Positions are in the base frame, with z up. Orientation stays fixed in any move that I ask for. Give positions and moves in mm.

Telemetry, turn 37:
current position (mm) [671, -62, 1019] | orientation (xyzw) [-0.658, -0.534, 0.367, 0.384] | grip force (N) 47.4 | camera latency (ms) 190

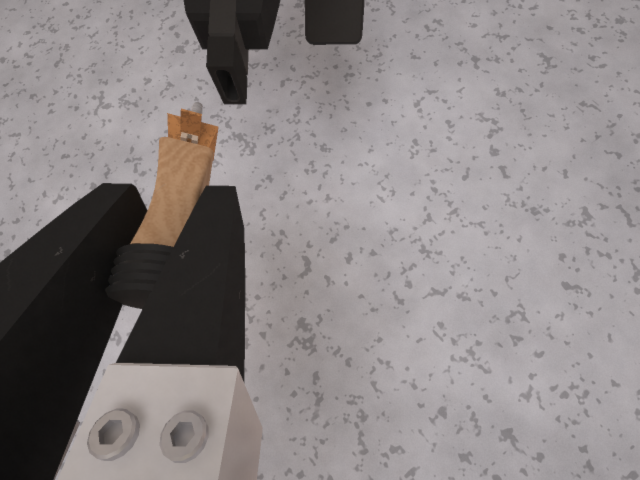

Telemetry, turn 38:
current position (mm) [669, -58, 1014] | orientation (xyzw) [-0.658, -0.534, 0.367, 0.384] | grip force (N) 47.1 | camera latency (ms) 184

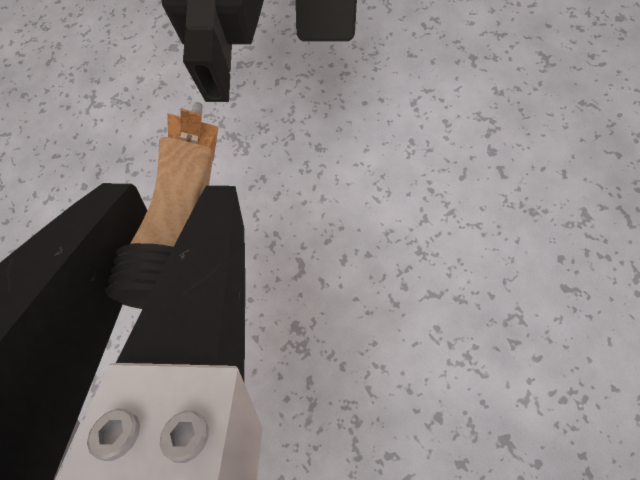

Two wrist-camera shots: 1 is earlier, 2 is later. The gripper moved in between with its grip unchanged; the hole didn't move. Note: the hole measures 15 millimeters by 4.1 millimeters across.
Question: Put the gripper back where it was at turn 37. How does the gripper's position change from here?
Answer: [2, -4, 5]
